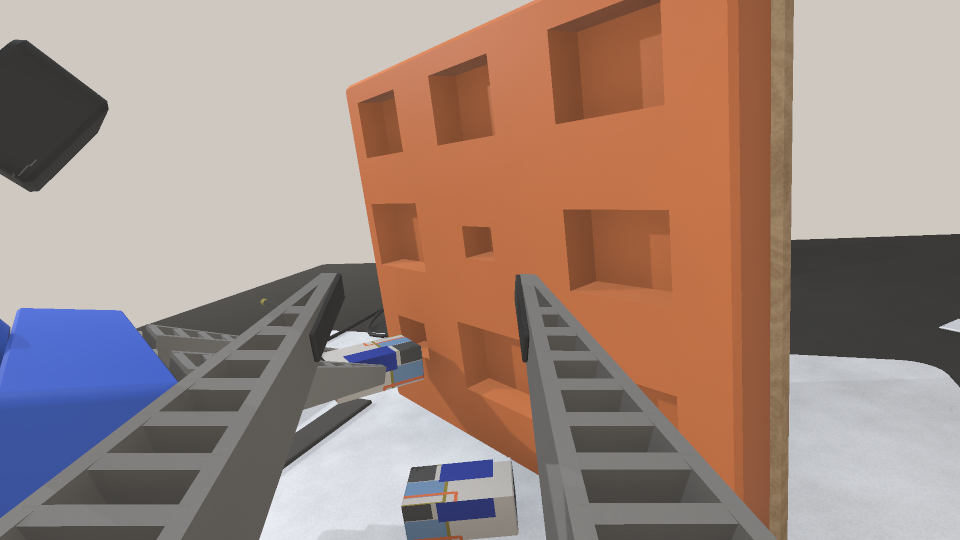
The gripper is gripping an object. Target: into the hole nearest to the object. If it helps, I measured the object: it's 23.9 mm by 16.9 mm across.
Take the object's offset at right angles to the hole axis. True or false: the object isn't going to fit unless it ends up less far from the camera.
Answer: False
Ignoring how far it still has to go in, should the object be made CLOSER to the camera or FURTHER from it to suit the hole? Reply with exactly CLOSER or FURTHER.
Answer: FURTHER
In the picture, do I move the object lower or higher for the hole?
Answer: Move it higher in the picture.
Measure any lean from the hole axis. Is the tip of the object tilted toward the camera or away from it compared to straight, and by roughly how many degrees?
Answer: Toward the camera, 4.5°
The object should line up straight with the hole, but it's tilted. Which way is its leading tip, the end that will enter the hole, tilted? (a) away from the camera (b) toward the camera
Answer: b
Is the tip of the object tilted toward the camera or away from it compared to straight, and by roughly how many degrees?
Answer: Toward the camera, 4.5°
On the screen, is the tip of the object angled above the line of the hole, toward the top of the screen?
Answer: No
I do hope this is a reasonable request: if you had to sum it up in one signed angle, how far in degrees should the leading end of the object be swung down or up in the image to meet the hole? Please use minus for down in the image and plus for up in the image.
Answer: +6.3°
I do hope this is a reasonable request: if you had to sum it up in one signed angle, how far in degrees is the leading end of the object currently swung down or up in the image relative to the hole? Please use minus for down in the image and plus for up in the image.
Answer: -6.3°
